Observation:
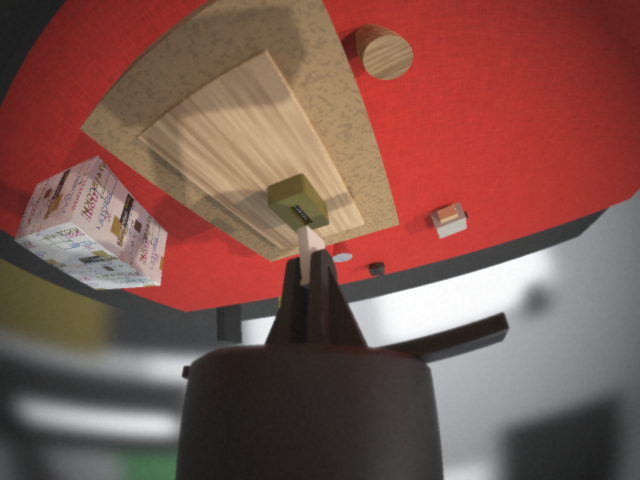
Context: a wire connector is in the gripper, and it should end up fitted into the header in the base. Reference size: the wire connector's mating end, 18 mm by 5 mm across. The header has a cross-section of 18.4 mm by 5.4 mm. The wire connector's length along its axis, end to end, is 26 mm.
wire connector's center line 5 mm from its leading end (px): (312, 245)
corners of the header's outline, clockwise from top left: (287, 208), (297, 204), (313, 222), (303, 225)
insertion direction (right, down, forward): [-0.12, -0.88, 0.46]
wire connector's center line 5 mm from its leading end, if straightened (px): (312, 245)
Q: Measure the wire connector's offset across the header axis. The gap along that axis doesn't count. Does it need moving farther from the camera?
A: Yes.
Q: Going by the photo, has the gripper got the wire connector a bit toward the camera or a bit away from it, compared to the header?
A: A bit toward the camera, 3.6 mm.
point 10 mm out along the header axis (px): (302, 233)
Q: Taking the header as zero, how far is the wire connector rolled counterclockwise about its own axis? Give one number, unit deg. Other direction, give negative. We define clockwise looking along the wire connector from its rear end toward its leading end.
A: +3
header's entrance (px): (300, 215)
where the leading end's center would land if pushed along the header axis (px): (308, 210)
